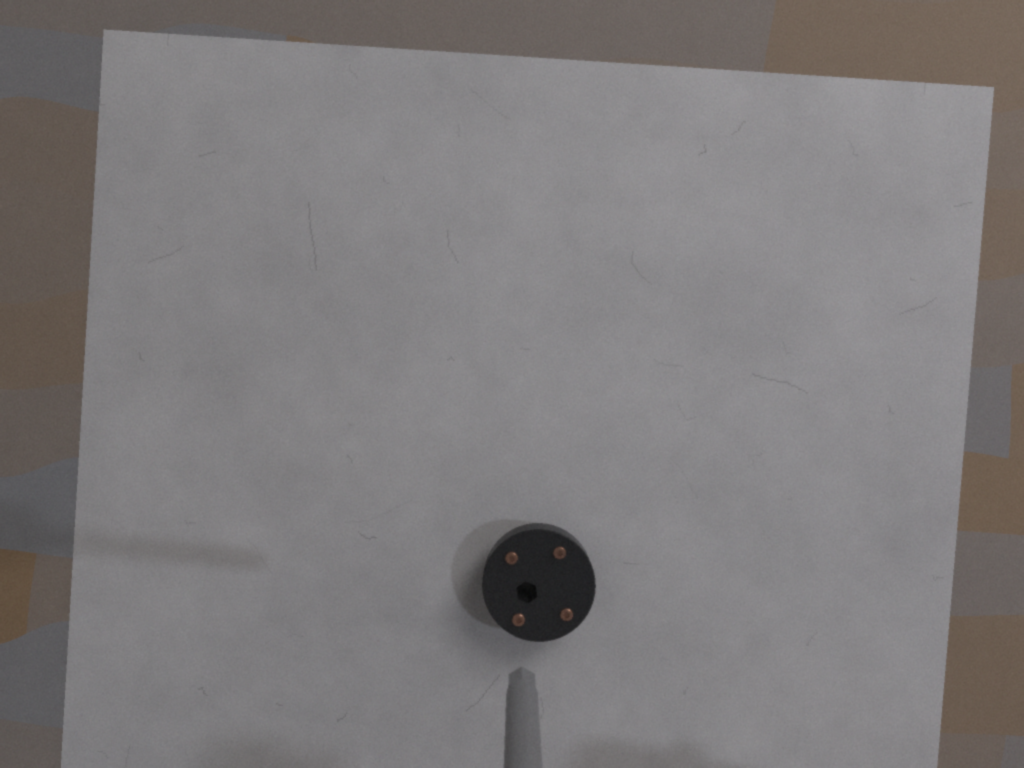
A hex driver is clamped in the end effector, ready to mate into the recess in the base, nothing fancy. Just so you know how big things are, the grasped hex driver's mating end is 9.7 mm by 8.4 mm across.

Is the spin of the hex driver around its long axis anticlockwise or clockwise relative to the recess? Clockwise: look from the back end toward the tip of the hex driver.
clockwise
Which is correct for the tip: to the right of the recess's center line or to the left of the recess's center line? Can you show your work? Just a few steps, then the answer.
Tip at (521, 680), recess at (526, 592)
Gap along the axis ≈ 86.8 mm
Pushed straight in, it lands at (520, 595)
Its miss has a component of 6.2 px to the left
Scale that way ≈ 2.27 px/mm
Offset = 6.2 / 2.27 = 2.7 mm
=> left
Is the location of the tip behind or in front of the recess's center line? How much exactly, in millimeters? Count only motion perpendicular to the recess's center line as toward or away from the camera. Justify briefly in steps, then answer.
Tip at (521, 680), recess at (526, 592)
Gap along the axis ≈ 86.8 mm
Pushed straight in, it lands at (520, 595)
Its miss has a component of 2.9 px away from the viewer
Scale that way ≈ 2.26 px/mm
Offset = 2.9 / 2.26 = 1.3 mm
=> 1.3 mm behind
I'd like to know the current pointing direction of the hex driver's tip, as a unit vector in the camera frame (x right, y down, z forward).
[0.01, -0.02, 1.00]
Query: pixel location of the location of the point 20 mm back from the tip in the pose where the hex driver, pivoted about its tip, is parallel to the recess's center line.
(522, 710)
